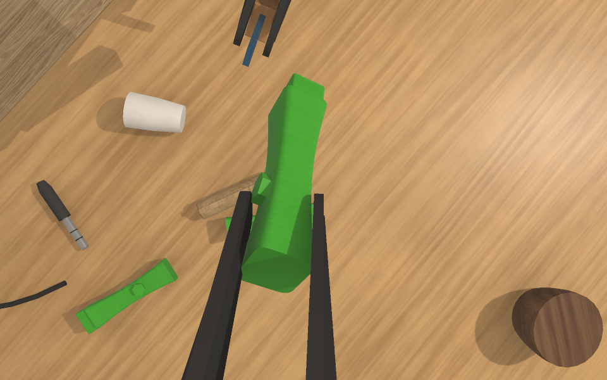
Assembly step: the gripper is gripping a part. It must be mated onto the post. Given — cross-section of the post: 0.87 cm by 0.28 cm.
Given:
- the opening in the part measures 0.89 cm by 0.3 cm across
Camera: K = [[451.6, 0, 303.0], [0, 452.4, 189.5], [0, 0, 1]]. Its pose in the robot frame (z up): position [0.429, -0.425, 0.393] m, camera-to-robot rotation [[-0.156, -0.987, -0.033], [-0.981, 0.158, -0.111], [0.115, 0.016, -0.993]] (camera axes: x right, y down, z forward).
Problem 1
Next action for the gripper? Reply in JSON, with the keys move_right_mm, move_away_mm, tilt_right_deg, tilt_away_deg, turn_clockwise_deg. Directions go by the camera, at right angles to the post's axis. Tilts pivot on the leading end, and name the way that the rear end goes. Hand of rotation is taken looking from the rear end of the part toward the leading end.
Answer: {"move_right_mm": -23.2, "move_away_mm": -6.2, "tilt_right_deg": -1, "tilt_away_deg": -10, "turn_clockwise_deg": -6}
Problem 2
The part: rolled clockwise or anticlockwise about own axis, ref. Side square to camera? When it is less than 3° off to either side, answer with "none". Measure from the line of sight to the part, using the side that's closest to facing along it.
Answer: clockwise
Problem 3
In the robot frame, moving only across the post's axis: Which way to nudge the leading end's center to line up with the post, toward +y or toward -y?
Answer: +y
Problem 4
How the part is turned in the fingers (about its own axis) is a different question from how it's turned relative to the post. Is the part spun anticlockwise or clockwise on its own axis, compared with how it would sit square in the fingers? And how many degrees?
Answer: 26° clockwise
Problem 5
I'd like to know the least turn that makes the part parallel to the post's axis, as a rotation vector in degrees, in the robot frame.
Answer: [3, 10, 0]
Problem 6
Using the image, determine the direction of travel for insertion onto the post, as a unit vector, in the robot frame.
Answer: [0.58, -0.23, -0.78]
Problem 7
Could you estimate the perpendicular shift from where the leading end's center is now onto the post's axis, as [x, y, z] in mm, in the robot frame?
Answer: [13.2, 19.6, 4.0]
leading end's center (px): (298, 97)
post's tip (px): (248, 56)
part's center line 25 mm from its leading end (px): (292, 140)
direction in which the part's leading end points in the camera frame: [0.08, -0.75, 0.66]
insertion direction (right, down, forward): [0.05, -0.62, 0.78]
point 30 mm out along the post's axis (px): (236, 90)
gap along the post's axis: 11.4 mm
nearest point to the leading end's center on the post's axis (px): (244, 68)
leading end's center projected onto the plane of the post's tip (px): (300, 84)
